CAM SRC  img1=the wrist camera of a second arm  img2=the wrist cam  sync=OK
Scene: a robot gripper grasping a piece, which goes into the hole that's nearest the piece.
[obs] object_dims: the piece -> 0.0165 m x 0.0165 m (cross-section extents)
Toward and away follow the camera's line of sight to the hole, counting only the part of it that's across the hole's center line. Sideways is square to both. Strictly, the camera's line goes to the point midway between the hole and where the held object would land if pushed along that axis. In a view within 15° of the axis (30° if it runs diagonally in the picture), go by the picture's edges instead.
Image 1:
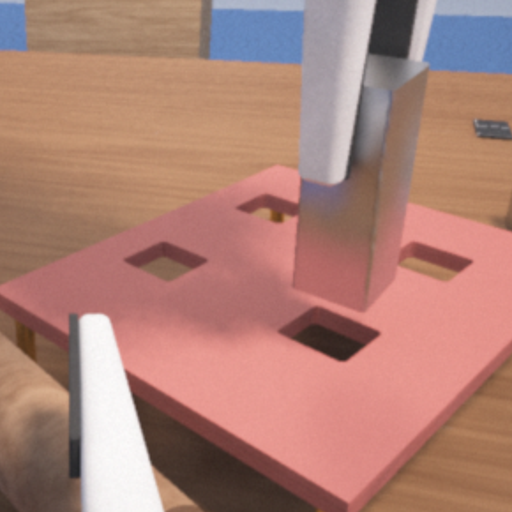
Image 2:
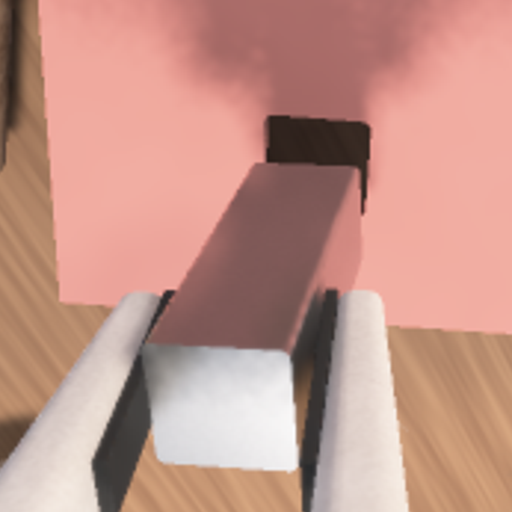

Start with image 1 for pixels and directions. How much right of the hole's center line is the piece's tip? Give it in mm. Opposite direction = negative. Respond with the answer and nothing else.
+1.5

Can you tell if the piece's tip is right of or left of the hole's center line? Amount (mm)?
Right, 1.5 mm

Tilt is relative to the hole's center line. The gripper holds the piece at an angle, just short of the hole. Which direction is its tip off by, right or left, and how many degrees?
Right, 2 degrees

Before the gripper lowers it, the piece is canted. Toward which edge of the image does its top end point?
Left

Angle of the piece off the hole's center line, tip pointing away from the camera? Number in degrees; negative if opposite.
+6

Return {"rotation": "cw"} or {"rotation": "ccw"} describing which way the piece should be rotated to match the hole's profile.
{"rotation": "cw"}

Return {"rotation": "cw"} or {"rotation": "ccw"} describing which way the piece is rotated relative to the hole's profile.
{"rotation": "ccw"}

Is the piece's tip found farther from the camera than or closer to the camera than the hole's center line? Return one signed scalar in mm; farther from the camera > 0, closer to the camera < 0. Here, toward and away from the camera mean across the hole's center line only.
-0.7

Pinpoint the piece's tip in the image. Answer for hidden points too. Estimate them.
(343, 282)

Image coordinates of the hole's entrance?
(329, 332)

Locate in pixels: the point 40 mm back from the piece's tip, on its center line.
(364, 107)

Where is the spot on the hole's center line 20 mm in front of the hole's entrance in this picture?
(341, 253)

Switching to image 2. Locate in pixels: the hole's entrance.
(315, 167)

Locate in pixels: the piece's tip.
(307, 213)

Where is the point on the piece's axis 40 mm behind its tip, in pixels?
(238, 369)

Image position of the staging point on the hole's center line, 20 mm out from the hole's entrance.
(303, 223)

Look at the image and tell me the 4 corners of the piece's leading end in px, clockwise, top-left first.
(250, 162), (359, 166), (362, 263), (258, 258)

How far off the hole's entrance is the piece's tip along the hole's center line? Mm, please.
13.7 mm

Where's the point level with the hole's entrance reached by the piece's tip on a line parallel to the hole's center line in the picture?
(315, 176)

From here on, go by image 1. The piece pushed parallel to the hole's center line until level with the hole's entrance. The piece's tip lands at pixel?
(335, 335)

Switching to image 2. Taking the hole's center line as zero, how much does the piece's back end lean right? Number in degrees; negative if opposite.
-6

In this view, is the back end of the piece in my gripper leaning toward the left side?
Yes
